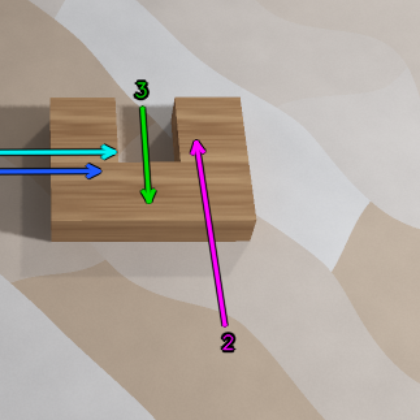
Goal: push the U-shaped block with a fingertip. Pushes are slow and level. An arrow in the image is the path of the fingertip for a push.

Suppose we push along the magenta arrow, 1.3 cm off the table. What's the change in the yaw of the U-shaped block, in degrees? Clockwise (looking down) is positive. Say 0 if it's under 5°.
-44
